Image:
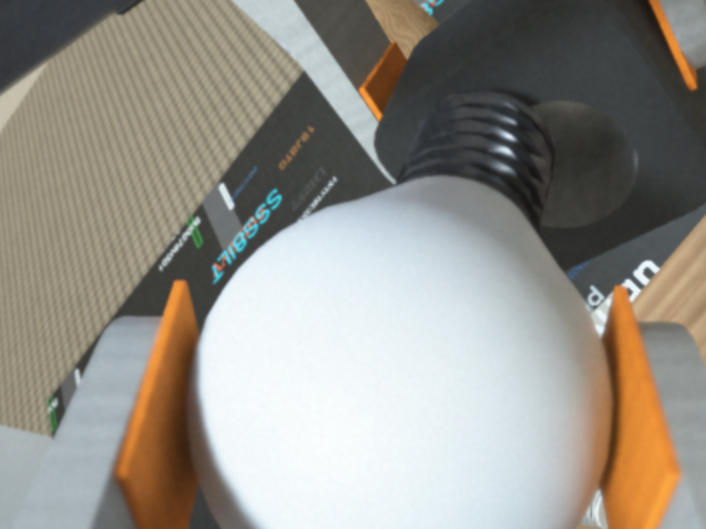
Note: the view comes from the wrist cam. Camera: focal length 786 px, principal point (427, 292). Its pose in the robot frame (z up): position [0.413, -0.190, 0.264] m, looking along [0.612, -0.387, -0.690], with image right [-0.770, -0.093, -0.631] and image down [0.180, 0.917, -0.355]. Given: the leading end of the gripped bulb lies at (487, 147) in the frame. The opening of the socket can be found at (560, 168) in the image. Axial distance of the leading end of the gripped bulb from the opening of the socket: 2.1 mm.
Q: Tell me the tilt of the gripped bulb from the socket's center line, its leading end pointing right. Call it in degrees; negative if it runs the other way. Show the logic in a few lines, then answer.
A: Leading end at (487, 147)
30 mm back along its center line: (424, 332)
If it were straight, that would be at (442, 322)
The difference has a component of 16.3 px left
At about 10.73 px/mm, that's 16.3 / 10.73 = 1.5 mm
Its back end leans asin(1.5 / 30) = 3° that way, so its leading end points right
So: 3
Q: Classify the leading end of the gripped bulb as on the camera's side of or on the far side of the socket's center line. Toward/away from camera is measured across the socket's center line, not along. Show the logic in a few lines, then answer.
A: Leading end at (487, 147), socket at (560, 168)
Gap along the axis ≈ 2.1 mm
Pushed straight in, it lands at (489, 137)
Its miss has a component of 18.0 px towards the camera
Scale that way ≈ 7.03 px/mm
Offset = 18.0 / 7.03 = 2.6 mm
So: Camera's side
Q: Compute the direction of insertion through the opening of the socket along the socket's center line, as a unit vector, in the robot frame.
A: [0.17, -0.91, -0.38]
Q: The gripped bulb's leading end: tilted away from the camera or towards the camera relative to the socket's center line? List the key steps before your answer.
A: Leading end at (487, 147)
30 mm back along its center line: (424, 332)
If it were straight, that would be at (442, 322)
The difference has a component of 14.9 px away from the camera
At about 7.47 px/mm, that's 14.9 / 7.47 = 2.0 mm
Its back end leans asin(2.0 / 30) = 4° that way, so its leading end points towards the camera
So: Towards
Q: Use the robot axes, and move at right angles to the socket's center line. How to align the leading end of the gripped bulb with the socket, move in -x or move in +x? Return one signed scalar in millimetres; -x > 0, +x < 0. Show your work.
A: Move right ≈ 9.2 mm, along [-0.77, 0.12, -0.62]
Move away from the camera ≈ 2.6 mm, along [0.61, 0.40, -0.68]
x: 9.2 × -0.77 + 2.6 × 0.61 = -5.5 mm
So: 5.5
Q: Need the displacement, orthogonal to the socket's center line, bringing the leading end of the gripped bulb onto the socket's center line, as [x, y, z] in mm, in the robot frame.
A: [-5.5, 2.1, -7.5]
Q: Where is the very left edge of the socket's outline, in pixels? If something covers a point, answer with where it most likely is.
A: (487, 155)
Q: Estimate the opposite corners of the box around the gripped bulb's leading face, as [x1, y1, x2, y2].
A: [425, 90, 551, 197]
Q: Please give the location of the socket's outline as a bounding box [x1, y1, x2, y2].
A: [486, 101, 637, 227]
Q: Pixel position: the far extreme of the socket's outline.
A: (547, 226)
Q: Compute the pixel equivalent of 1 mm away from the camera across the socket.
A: 6.9
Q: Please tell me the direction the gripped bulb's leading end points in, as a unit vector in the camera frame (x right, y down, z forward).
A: [0.25, -0.70, 0.67]
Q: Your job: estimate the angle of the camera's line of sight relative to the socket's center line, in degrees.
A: 33°
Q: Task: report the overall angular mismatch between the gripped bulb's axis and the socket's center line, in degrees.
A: 5°
